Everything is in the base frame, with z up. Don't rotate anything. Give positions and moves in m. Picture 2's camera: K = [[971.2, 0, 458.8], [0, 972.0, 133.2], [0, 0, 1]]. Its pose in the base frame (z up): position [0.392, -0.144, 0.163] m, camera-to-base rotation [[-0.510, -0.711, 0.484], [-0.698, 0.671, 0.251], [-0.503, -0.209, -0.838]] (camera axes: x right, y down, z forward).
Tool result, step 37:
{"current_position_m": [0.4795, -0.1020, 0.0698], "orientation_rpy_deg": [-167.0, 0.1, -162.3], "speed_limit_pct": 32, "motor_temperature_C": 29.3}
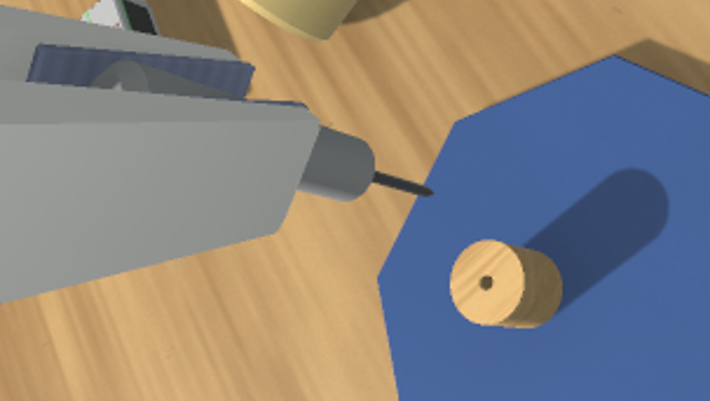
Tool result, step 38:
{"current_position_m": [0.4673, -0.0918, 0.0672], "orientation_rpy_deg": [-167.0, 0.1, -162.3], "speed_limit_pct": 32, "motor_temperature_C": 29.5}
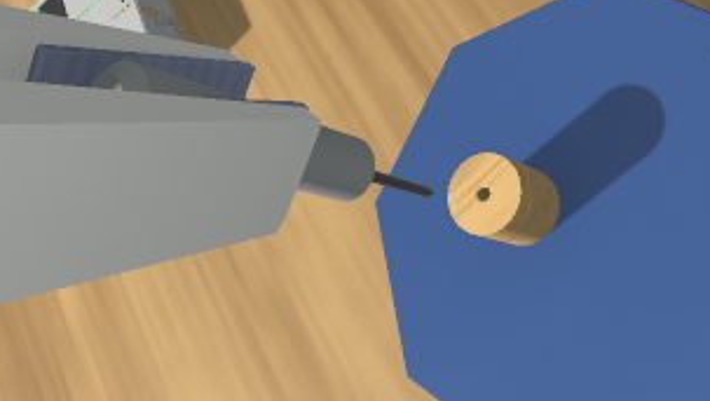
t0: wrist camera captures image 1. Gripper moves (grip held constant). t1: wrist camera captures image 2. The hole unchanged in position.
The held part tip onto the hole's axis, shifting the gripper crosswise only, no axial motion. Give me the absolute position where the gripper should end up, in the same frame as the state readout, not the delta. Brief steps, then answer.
Now at [0.4673, -0.0918, 0.0672]
Move by [0.0008, -0.0028, 0.0000]
x: 0.4673 + 0.0008 = 0.4681
y: -0.0918 - 0.0028 = -0.0946
z: 0.0672 + 0.0000 = 0.0672
Final answer: [0.4681, -0.0946, 0.0672]
